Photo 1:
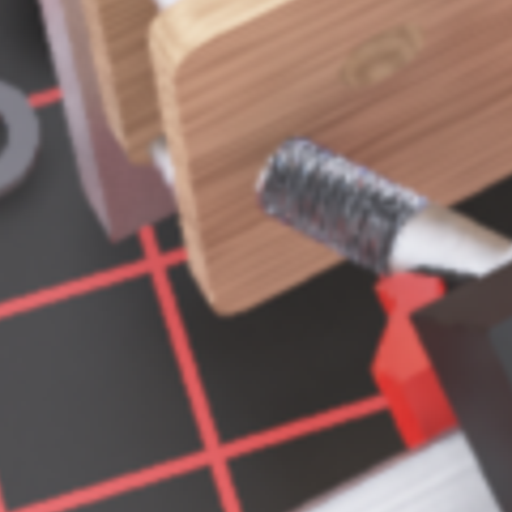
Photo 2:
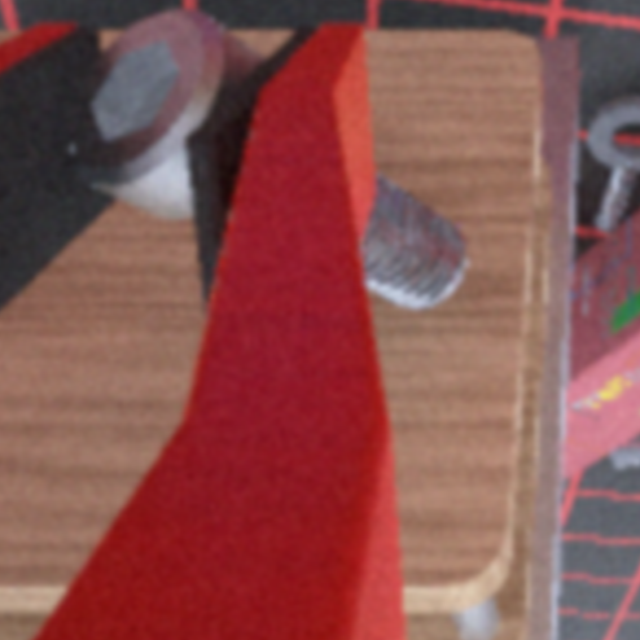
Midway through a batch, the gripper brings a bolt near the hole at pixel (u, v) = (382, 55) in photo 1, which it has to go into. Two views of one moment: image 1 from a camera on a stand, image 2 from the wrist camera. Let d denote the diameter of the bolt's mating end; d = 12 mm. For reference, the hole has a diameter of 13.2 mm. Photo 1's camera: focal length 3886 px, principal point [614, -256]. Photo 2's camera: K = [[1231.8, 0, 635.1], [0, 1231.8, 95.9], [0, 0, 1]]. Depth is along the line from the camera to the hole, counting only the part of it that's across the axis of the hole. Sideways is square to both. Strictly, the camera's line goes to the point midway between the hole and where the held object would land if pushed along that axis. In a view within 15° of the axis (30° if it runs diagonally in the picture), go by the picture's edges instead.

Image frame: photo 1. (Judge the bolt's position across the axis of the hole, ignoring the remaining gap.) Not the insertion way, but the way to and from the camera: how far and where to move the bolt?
7.2 mm closer to the camera
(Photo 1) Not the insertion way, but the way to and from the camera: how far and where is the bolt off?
7.2 mm too far from the camera
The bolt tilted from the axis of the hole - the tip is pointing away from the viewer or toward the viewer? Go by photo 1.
Away
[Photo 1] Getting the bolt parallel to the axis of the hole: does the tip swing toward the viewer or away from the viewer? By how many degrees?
7° toward
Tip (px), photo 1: [281, 173]
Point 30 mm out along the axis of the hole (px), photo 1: [491, 234]
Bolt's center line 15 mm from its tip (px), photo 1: [370, 219]
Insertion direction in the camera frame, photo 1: [-0.50, -0.74, 0.45]
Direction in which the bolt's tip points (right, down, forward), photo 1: [-0.82, -0.36, 0.44]
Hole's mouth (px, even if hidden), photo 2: [273, 358]
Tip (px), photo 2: [429, 264]
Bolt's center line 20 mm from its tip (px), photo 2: [325, 202]
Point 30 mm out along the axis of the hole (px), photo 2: [209, 204]
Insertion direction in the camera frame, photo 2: [0.00, 0.68, 0.74]
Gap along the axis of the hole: 0.39 cm
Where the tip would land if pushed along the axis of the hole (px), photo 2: [433, 282]
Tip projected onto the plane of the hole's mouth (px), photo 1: [268, 150]
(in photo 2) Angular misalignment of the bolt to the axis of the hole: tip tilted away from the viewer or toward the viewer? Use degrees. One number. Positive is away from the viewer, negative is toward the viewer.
1
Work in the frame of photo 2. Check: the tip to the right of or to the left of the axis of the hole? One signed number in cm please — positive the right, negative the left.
2.06
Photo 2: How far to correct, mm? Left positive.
20.6 mm
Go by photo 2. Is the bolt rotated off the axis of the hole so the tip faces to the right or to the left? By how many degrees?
29° right
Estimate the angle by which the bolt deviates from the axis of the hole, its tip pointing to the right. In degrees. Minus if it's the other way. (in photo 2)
29
